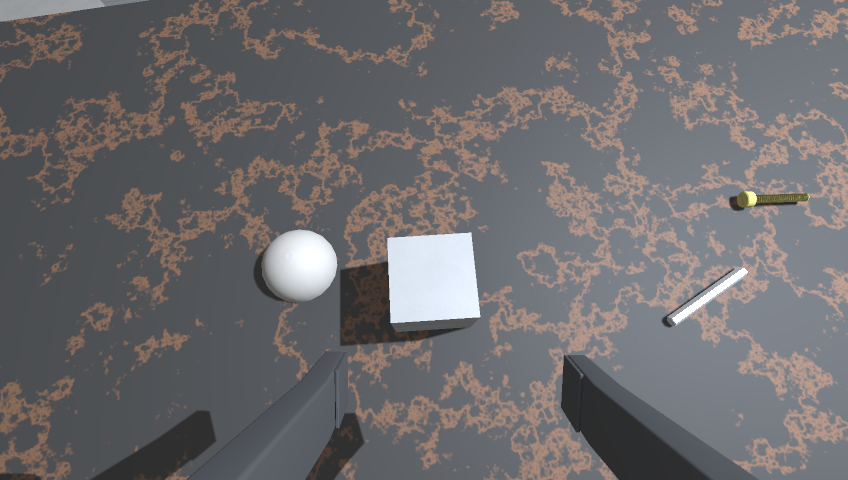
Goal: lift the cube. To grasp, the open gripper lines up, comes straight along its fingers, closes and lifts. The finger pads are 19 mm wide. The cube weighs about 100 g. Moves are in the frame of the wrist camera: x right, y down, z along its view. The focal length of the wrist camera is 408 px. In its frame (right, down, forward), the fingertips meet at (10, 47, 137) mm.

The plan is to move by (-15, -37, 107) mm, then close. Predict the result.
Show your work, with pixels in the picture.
Open fingertips: (357, 255) and (477, 257)
Their height above the table: 37 mm
Way in: clear.
The fingers overlap it by 17 mm from their tips.
Width at the pads: 50 mm
Once gripped, the pads press on it head-on.
Weight: about 100 g
Center of mass: (431, 285)
The pads can hold that.
Answer: It's held firmly, and lifts cleanly.

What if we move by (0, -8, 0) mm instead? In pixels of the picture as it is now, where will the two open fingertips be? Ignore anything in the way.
(348, 354) and (562, 357)

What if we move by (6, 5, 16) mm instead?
(370, 375) and (562, 378)

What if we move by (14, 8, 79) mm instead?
(402, 342) and (537, 344)

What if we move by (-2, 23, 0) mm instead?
(340, 445) and (554, 449)

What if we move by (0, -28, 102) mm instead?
(380, 271) and (503, 273)

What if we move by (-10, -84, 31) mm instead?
(338, 149) and (513, 151)
